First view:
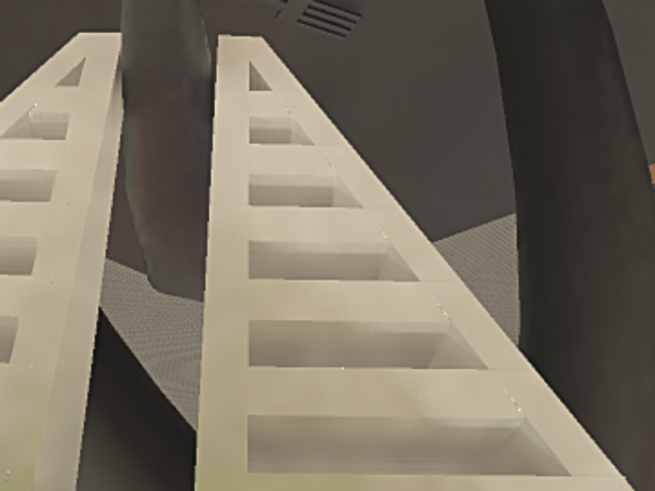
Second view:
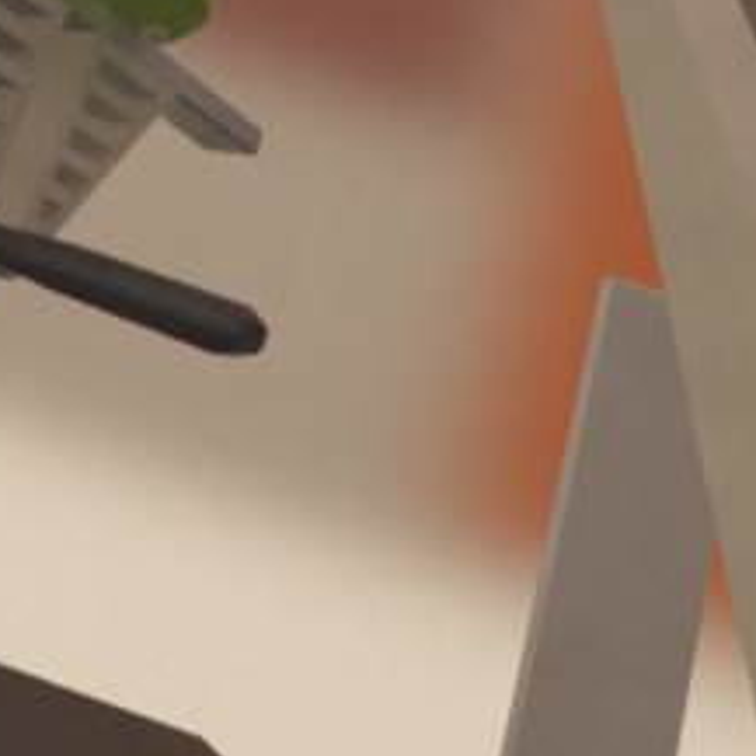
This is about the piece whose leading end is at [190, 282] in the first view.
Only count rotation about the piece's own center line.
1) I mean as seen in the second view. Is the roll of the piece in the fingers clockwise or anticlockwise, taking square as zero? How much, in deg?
anticlockwise, 11 degrees

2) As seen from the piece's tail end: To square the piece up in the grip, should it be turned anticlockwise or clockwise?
anticlockwise
